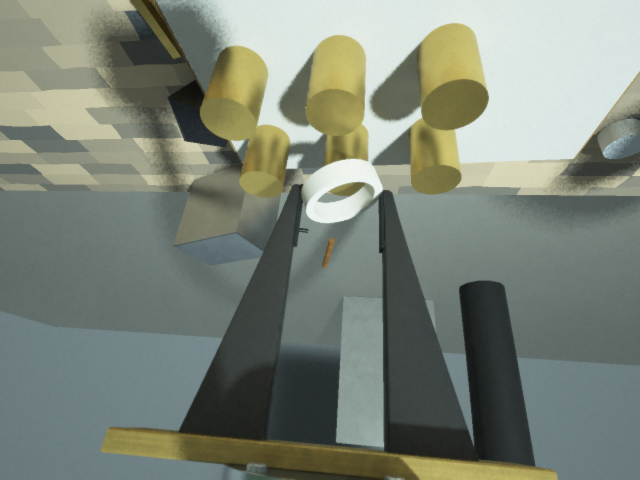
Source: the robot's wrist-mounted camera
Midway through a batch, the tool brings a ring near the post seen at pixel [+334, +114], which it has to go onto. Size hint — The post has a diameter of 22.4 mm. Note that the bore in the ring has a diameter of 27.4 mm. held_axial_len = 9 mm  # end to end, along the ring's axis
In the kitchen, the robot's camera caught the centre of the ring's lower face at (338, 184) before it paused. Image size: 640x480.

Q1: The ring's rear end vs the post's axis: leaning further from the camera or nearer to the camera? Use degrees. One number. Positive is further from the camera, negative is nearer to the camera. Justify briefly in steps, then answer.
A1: Leading end at (338, 184)
10 mm back along its center line: (345, 203)
If it were straight, that would be at (337, 203)
The difference has a component of 0.3 px further from the camera
At about 1.29 px/mm, that's 0.3 / 1.29 = 0.2 mm
Its rear end leans asin(0.2 / 10) = 1° that way, so its leading end points nearer to the camera
Final answer: 1

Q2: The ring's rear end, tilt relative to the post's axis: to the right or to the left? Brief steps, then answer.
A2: Leading end at (338, 184)
10 mm back along its center line: (345, 203)
If it were straight, that would be at (337, 203)
The difference has a component of 8.2 px to the right
At about 2.34 px/mm, that's 8.2 / 2.34 = 3.5 mm
Its rear end leans asin(3.5 / 10) = 20° that way, so its leading end points to the left
Final answer: Right

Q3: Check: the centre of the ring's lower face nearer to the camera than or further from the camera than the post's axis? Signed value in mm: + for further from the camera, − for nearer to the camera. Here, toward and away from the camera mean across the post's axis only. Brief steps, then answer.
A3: Leading end at (338, 184), post at (334, 114)
Gap along the axis ≈ 10.9 mm
Pushed straight on, it lands at (339, 165)
Its miss has a component of 50.5 px further from the camera
Scale that way ≈ 1.72 px/mm
Offset = 50.5 / 1.72 = 29.4 mm
Final answer: 29.4

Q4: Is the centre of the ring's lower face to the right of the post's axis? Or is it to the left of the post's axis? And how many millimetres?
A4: 3.7 mm right
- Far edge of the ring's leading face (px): (336, 205)
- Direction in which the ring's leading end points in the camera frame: [-0.27, -0.87, 0.41]
